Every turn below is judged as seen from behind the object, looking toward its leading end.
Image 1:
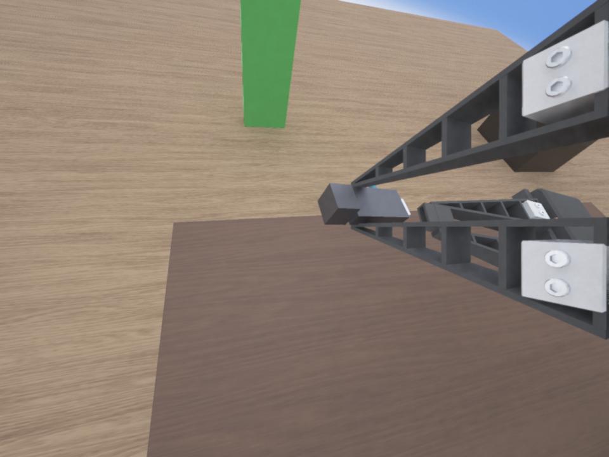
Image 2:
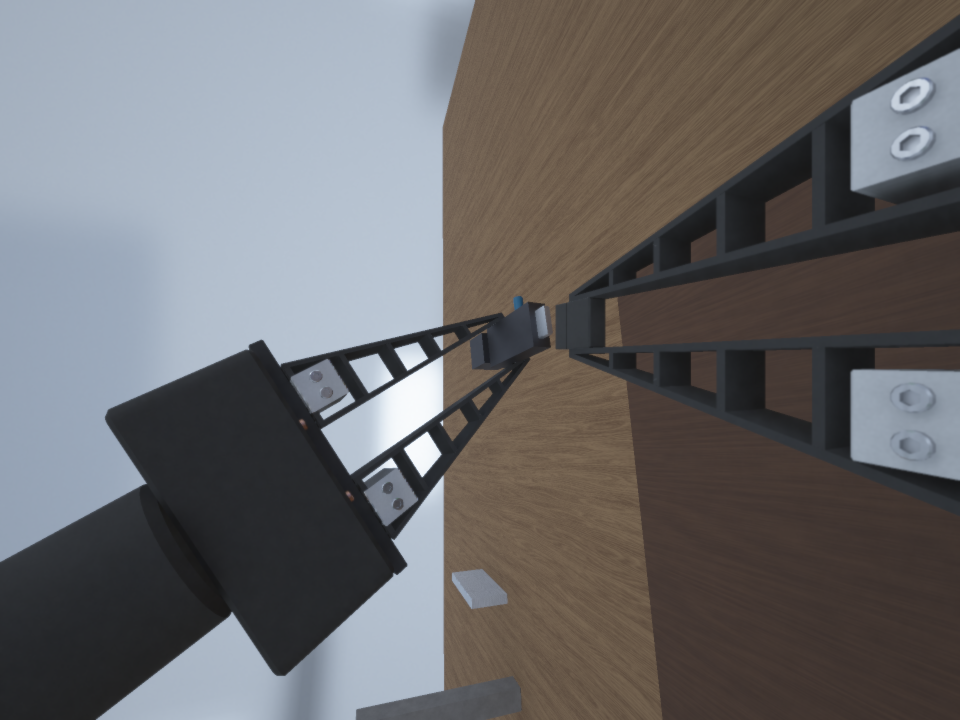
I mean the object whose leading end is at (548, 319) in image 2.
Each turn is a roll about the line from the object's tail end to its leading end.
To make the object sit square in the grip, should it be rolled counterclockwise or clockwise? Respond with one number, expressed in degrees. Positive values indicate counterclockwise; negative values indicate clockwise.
-31
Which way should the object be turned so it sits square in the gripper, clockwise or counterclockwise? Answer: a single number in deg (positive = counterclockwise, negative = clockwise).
-31
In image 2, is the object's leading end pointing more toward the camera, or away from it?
Toward
